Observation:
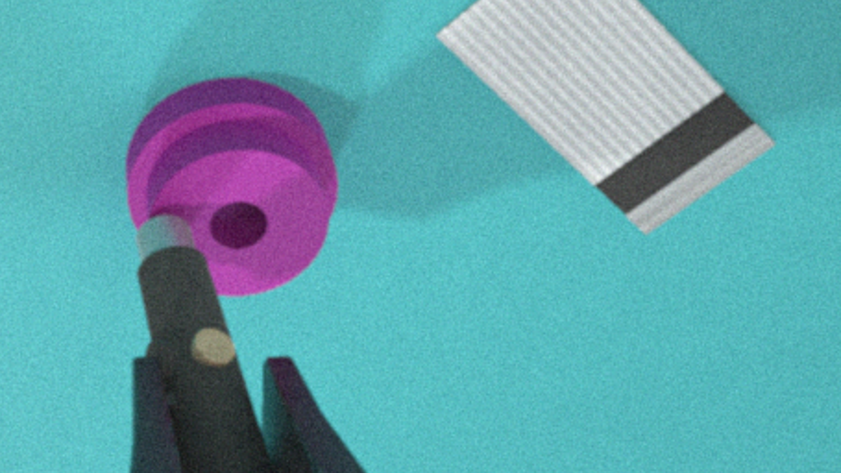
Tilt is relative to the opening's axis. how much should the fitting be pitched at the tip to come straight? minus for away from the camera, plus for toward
-14°

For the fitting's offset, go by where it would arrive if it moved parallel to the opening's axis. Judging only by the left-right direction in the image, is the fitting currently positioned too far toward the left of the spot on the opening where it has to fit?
Yes

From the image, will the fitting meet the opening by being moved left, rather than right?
No

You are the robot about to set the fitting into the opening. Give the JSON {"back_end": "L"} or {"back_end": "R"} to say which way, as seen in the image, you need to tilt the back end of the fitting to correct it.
{"back_end": "L"}

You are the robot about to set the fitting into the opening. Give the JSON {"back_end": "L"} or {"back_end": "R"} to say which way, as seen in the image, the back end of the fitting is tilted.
{"back_end": "R"}
